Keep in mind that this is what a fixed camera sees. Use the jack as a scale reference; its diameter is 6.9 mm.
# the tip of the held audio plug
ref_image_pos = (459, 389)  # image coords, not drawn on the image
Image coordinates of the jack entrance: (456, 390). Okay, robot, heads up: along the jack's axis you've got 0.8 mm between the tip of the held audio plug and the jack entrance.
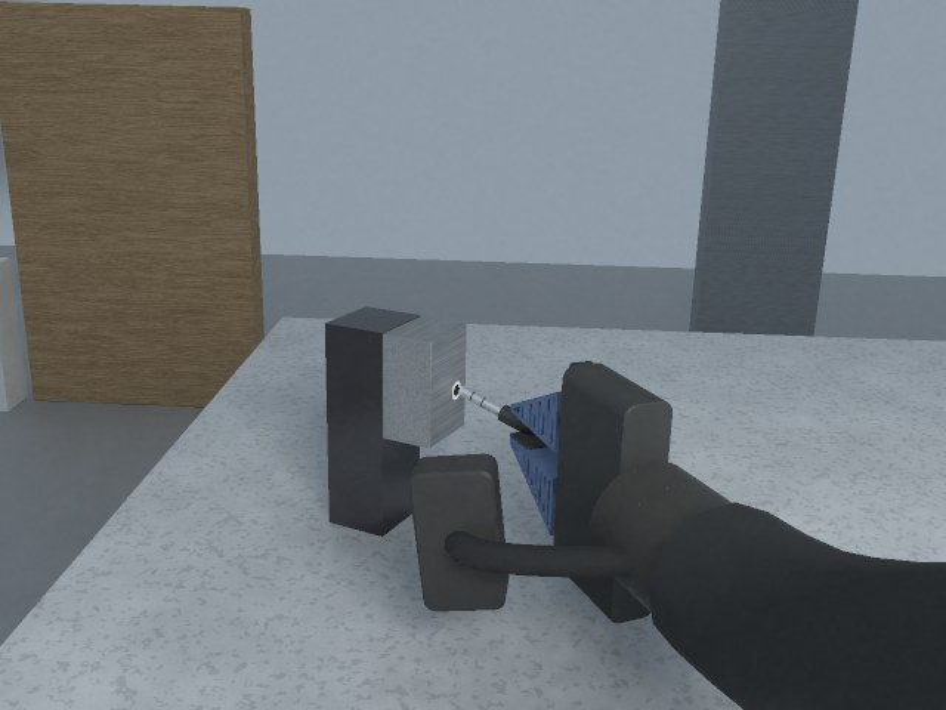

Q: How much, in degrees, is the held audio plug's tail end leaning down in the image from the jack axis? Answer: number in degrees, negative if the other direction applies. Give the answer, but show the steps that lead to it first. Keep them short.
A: Tip at (459, 389)
30 mm back along its center line: (502, 412)
If it were straight, that would be at (504, 398)
The difference has a component of 14.4 px down in the image
At about 1.7 px/mm, that's 14.4 / 1.7 = 8.5 mm
Its tail end leans asin(8.5 / 30) = 16° that way, so its tip points up in the image
Final answer: 16

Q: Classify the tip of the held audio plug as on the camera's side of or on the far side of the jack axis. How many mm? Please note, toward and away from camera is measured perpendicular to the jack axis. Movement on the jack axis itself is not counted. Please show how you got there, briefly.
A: Tip at (459, 389), jack at (456, 390)
Gap along the axis ≈ 0.8 mm
Pushed straight in, it lands at (458, 389)
Its miss has a component of 1.7 px away from the camera
Scale that way ≈ 0.72 px/mm
Offset = 1.7 / 0.72 = 2.4 mm
Final answer: 2.4 mm to the far side

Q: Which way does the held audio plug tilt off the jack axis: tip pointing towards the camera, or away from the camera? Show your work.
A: If it were straight, the held audio plug would be seen about 65° from end-on
It's seen about 72° from end-on
Its tail end leans 72 - 65 = 7° away from the camera, so its tip points towards the camera
Final answer: Towards

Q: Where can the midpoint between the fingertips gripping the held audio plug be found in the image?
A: (522, 421)

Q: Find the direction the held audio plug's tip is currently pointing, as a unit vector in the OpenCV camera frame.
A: [-0.84, -0.44, 0.31]
